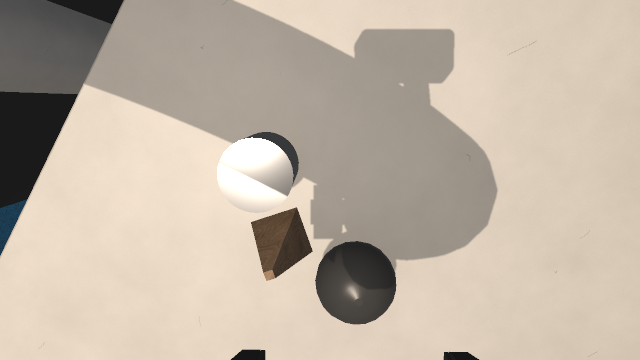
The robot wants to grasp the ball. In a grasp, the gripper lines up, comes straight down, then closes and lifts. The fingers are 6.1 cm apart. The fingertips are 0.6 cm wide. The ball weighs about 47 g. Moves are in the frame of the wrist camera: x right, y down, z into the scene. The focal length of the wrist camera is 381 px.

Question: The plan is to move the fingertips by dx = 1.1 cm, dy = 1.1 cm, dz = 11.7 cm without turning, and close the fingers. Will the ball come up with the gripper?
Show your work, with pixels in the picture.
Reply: Open fingertips: (307, 290) and (401, 290)
Their height above the table: 3.3 cm
Way in: clear.
The fingers overlap it by 2.0 cm from their tips.
Width at the pads: 5.0 cm
Once gripped, the pads press on it about 10° from head-on.
Weight: about 47 g
Center of mass: (355, 281), 0.3 cm horizontally from the middle of where it's gripped
The pads can hold that.
Answer: Yes

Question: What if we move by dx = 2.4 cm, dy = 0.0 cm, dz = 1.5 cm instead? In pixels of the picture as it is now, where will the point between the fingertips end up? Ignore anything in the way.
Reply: (413, 340)

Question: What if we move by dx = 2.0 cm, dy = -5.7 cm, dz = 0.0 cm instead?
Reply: (412, 193)

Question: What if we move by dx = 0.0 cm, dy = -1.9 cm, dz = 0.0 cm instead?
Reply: (354, 303)
